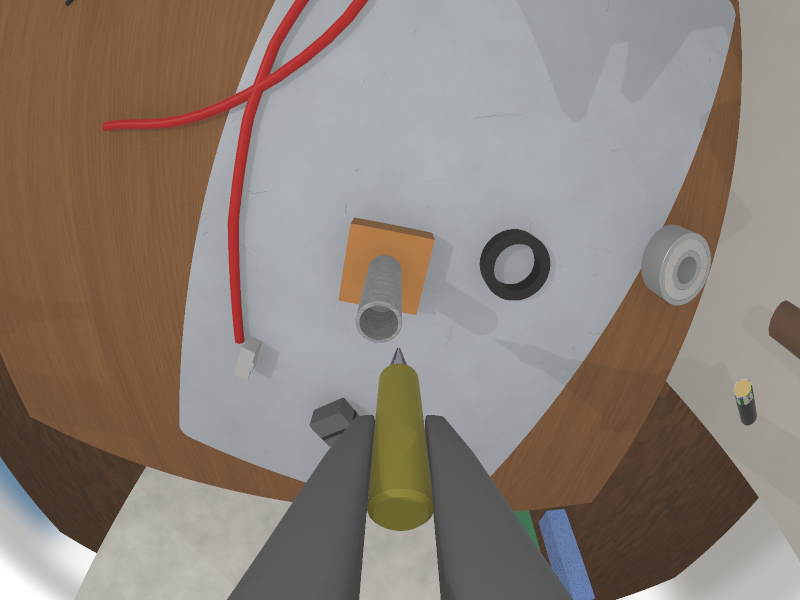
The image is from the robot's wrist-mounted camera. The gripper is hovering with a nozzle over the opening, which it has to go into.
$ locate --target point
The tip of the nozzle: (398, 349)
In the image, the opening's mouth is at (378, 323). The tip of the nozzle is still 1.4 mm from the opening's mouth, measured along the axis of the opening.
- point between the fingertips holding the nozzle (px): (400, 423)
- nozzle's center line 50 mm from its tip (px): (399, 438)
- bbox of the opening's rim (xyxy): [359, 305, 398, 339]
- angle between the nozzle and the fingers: 1 deg
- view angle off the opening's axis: 28 deg
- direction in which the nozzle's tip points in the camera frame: [-0.01, -0.26, 0.96]
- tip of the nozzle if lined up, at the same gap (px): (378, 325)
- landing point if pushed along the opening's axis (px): (398, 347)
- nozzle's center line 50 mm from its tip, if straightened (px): (397, 462)

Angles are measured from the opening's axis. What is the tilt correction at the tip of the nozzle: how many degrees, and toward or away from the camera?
9° toward the camera

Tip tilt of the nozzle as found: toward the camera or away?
As found, the tip is tilted 9° away from the camera.

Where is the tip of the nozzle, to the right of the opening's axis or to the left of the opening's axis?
right

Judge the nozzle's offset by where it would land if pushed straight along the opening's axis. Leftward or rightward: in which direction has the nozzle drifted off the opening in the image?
Rightward

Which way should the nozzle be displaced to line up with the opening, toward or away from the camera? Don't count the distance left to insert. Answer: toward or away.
toward
